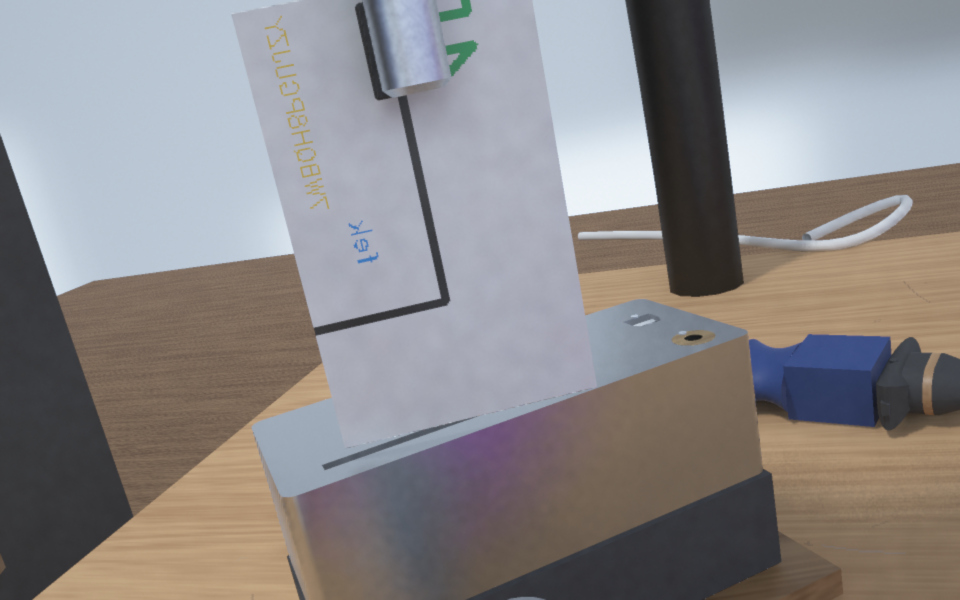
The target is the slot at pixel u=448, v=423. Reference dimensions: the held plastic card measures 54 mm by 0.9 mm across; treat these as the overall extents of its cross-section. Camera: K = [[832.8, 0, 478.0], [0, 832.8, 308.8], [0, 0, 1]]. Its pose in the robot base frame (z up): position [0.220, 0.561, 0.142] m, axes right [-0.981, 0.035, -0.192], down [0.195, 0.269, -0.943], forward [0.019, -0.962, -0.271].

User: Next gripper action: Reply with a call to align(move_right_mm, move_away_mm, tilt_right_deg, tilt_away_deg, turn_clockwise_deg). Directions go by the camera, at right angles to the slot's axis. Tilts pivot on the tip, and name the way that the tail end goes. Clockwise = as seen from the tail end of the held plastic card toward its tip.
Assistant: align(-5.4, 6.1, 0, 0, -14)
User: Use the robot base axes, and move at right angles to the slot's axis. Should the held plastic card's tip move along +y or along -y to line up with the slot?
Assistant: -y
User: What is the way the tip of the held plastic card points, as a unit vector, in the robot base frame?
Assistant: [0.00, 0.00, -1.00]
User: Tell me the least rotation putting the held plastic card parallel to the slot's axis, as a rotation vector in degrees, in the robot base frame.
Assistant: [0, 0, 0]
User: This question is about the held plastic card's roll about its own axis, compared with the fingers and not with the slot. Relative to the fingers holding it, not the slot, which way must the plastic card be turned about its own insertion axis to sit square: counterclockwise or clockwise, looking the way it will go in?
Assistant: Counterclockwise
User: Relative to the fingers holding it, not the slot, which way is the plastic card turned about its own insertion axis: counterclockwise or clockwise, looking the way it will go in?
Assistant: Clockwise
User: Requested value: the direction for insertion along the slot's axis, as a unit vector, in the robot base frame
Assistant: [0.00, 0.00, -1.00]
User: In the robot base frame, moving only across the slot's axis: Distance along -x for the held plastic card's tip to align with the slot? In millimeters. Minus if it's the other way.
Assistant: -5.8
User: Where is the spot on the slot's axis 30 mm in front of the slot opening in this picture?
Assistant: (419, 292)
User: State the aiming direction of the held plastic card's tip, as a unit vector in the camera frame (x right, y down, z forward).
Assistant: [0.19, 0.94, 0.27]
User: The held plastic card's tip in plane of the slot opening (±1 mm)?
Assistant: no
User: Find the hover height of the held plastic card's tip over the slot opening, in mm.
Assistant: 2.9 mm
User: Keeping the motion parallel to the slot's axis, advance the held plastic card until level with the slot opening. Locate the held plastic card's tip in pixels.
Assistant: (475, 429)
